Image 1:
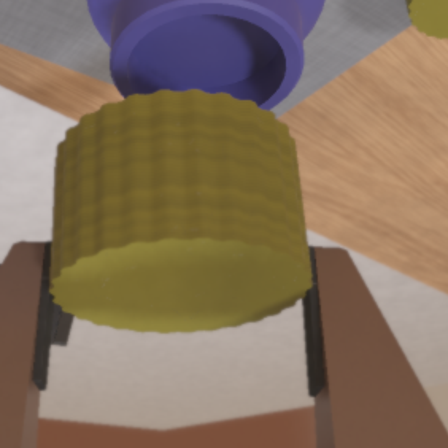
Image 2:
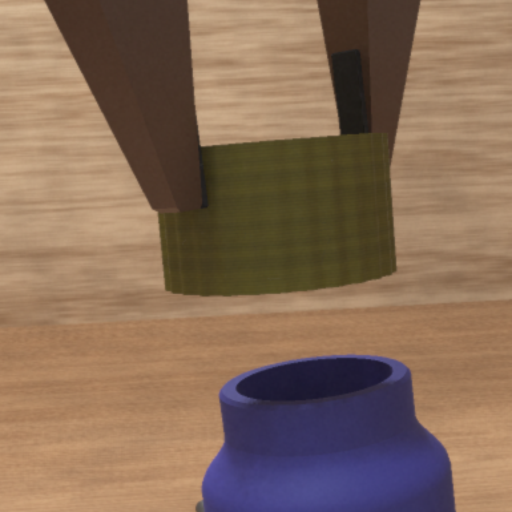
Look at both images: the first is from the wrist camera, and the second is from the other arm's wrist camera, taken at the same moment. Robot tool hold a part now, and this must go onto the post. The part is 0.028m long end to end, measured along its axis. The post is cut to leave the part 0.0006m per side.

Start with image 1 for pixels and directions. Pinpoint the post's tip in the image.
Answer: [205, 73]

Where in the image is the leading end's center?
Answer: [175, 164]

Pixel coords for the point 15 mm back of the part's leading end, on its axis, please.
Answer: [177, 230]

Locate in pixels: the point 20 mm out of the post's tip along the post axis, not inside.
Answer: [206, 150]

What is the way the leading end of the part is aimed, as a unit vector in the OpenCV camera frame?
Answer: [-0.02, -0.92, 0.39]

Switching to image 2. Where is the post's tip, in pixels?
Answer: [314, 377]

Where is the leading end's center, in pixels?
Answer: [280, 278]

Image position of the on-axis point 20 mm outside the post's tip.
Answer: [303, 288]

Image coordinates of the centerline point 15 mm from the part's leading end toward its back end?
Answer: [275, 207]

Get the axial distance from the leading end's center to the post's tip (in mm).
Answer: 23

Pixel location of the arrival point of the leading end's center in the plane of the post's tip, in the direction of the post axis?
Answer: [294, 385]

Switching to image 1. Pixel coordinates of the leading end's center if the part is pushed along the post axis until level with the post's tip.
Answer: [176, 72]

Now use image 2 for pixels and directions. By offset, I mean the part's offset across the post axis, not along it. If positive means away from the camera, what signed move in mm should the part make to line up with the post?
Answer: +5 mm

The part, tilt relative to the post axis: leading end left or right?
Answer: Left

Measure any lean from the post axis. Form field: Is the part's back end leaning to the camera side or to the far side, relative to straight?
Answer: The back end leans 2° to the far side.

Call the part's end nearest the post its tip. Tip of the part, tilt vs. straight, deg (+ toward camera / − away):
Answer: 2°

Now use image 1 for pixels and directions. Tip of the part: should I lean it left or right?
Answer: Right.
